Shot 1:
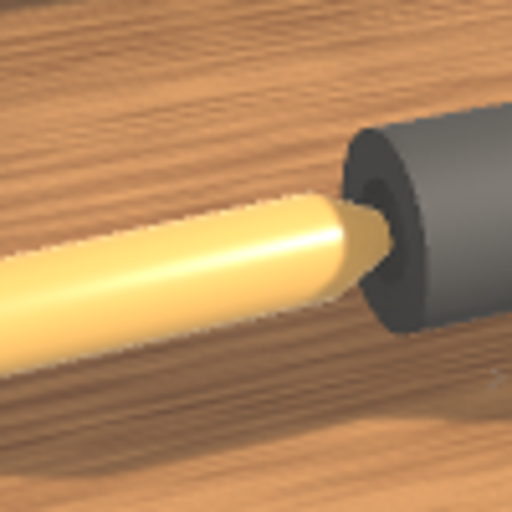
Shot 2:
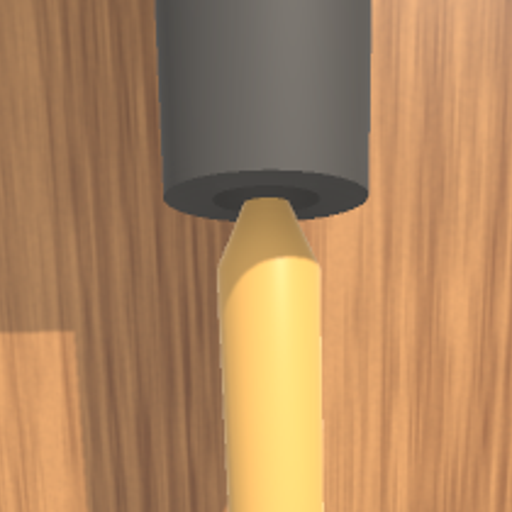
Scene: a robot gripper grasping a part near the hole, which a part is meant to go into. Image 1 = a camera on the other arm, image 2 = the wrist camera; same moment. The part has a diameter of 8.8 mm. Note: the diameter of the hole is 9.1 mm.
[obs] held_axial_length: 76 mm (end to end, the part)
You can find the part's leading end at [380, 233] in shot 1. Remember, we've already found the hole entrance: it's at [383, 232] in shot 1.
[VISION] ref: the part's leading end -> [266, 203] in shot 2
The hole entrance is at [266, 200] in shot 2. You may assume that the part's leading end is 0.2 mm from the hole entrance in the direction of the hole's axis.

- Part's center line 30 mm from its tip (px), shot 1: [24, 312]
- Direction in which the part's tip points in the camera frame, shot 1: [0.92, -0.23, 0.30]
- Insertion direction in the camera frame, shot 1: [0.93, -0.21, 0.30]
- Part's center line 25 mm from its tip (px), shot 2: [275, 494]
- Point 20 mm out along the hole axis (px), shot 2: [269, 439]
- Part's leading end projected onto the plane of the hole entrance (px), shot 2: [266, 200]
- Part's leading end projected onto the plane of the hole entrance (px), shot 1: [382, 233]

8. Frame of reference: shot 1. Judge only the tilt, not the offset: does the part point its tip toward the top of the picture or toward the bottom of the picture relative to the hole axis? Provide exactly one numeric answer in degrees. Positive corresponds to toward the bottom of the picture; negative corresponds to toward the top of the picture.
-1

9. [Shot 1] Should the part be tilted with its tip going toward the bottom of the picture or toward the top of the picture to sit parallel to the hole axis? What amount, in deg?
Down, 1°

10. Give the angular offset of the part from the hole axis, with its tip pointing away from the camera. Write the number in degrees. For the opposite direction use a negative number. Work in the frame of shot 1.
0

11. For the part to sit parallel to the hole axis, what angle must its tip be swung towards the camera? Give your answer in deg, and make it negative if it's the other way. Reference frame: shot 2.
-1
